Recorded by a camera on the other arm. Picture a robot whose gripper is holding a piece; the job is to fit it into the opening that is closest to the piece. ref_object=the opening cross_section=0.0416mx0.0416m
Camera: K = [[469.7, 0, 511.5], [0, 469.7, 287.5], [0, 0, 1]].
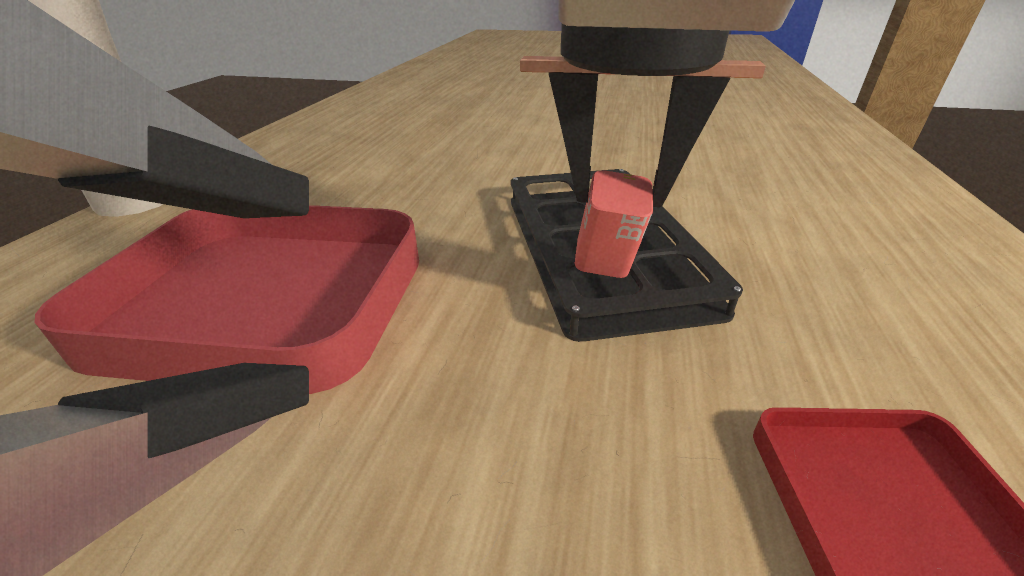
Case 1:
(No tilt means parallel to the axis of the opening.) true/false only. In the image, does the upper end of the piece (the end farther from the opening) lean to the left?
false
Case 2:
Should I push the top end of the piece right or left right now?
Left
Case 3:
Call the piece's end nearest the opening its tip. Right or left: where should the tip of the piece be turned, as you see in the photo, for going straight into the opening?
right
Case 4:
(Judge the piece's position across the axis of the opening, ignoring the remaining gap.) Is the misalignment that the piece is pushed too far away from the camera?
Yes
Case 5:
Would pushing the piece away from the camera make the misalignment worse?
Yes
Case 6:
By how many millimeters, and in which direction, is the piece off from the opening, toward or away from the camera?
4.5 mm away from the camera
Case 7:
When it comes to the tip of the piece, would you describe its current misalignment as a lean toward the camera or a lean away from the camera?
Away
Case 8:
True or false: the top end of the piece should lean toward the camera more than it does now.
False
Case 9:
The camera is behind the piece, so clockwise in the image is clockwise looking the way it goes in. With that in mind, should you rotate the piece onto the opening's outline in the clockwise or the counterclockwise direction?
Rotate it in the counterclockwise direction.
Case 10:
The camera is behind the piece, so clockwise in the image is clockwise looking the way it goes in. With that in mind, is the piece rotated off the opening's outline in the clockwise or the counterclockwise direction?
It's rotated off in the clockwise direction.
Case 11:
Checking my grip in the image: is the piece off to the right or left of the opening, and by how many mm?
Left, 2.3 mm
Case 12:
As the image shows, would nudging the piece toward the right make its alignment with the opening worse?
No
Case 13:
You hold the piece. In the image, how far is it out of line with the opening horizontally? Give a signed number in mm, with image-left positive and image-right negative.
+2.3 mm
